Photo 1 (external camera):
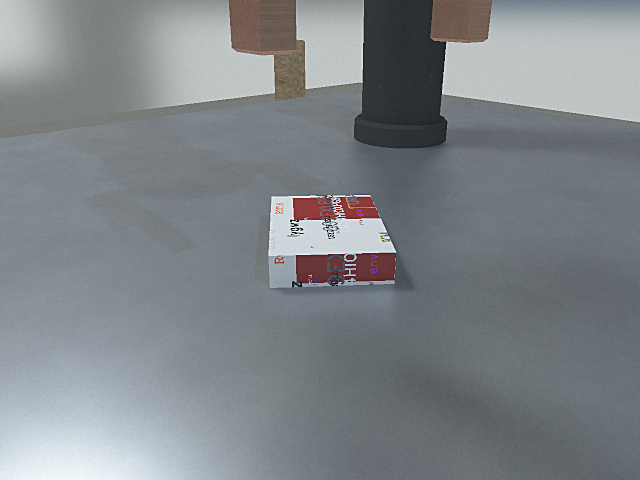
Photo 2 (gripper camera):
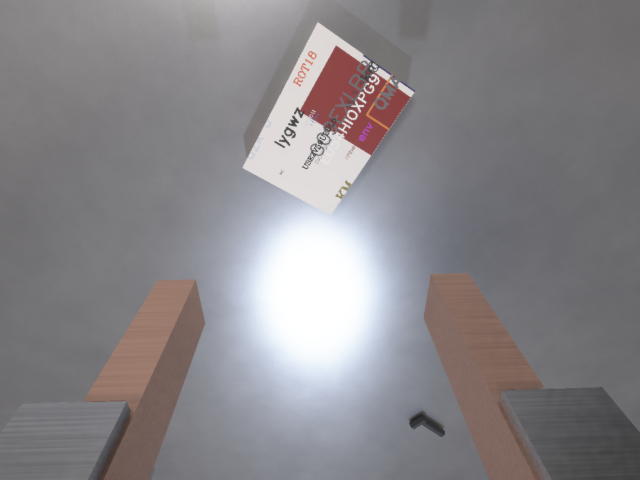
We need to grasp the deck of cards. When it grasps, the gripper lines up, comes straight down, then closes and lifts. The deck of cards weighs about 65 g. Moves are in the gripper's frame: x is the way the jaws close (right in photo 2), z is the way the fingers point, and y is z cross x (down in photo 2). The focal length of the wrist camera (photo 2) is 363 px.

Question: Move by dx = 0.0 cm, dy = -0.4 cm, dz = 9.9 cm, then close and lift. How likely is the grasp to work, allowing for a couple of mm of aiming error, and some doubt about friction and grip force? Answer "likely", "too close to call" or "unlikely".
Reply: unlikely

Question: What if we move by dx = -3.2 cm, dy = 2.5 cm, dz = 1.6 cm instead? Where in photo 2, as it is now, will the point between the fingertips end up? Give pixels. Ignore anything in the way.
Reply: [243, 321]

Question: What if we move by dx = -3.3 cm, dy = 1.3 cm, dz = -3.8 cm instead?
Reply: [211, 408]

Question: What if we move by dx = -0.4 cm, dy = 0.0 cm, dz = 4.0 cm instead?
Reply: [304, 245]

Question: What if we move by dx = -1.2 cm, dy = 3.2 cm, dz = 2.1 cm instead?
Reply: [289, 323]

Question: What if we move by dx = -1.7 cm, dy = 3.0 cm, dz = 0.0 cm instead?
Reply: [274, 354]

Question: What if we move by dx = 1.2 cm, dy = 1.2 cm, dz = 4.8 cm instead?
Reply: [337, 256]

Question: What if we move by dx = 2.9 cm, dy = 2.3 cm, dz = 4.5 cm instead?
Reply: [369, 275]

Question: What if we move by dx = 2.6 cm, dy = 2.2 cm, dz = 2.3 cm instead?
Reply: [369, 302]
